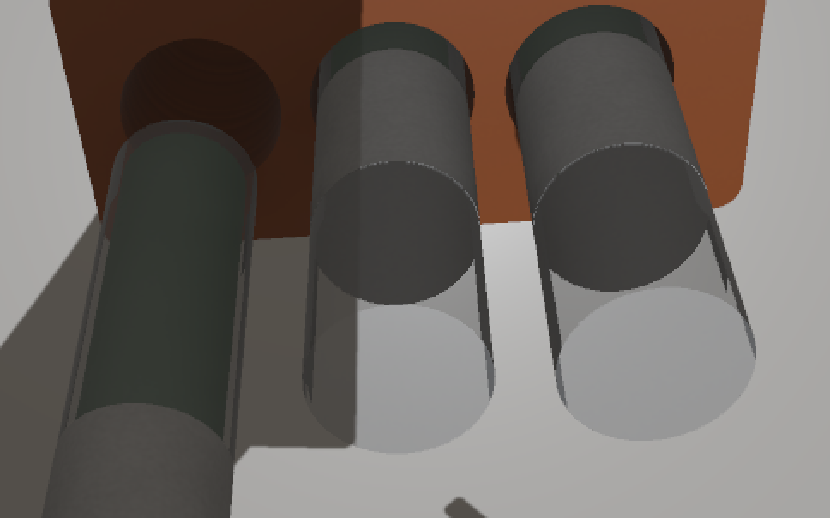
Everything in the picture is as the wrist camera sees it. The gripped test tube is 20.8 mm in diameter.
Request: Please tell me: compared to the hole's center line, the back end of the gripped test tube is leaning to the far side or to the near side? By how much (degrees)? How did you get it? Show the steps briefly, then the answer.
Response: If it were straight, the gripped test tube would be seen about 32° from end-on
It's seen about 36° from end-on
Its back end leans 36 - 32 = 4° to the far side, so its tip points to the near side
Answer: 4° to the far side
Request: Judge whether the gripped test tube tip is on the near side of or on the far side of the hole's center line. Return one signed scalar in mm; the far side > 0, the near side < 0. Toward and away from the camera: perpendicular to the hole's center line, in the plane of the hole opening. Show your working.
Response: Tip at (185, 178), hole at (200, 115)
Gap along the axis ≈ 4.3 mm
Pushed straight in, it lands at (188, 162)
Its miss has a component of 48.8 px to the far side
Scale that way ≈ 6.15 px/mm
Offset = 48.8 / 6.15 = 7.9 mm
Answer: 7.9
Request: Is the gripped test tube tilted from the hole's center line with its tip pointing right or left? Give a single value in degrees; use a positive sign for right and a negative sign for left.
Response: -1
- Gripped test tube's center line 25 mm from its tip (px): (169, 291)
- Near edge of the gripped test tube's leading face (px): (195, 123)
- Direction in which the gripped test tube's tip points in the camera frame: [0.03, -0.74, 0.67]
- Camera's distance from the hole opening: 20.6 cm
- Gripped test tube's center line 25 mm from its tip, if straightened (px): (167, 279)
